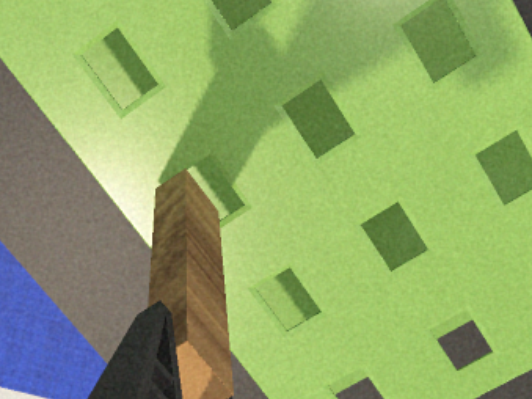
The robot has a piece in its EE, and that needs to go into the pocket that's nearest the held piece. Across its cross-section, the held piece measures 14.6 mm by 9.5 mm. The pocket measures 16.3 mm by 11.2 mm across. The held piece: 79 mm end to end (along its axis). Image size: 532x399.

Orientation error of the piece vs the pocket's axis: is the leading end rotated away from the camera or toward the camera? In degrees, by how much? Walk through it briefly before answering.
Leading end at (187, 199)
50 mm back along its center line: (188, 298)
If it were straight, that would be at (178, 286)
The difference has a component of 11.9 px away from the camera
At about 4.3 px/mm, that's 11.9 / 4.3 = 2.8 mm
Its back end leans asin(2.8 / 50) = 3° that way, so its leading end points toward the camera
Answer: 3 deg toward
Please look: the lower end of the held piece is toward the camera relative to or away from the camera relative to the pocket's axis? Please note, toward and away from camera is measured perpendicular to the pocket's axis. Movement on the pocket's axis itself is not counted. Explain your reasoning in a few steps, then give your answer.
Leading end at (187, 199), pocket at (209, 193)
Gap along the axis ≈ 1.9 mm
Pushed straight in, it lands at (187, 197)
Its miss has a component of 5.5 px away from the camera
Scale that way ≈ 3.68 px/mm
Offset = 5.5 / 3.68 = 1.5 mm
Answer: away
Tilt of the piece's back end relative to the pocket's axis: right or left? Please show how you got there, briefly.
Leading end at (187, 199)
50 mm back along its center line: (188, 298)
If it were straight, that would be at (178, 286)
The difference has a component of 10.5 px right
At about 4.81 px/mm, that's 10.5 / 4.81 = 2.2 mm
Its back end leans asin(2.2 / 50) = 3° that way, so its leading end points left
Answer: right
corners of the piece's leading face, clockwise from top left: (155, 188), (185, 167), (218, 211), (188, 230)
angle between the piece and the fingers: 0 deg
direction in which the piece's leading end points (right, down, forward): [0.00, -0.53, 0.85]
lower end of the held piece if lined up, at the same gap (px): (209, 195)
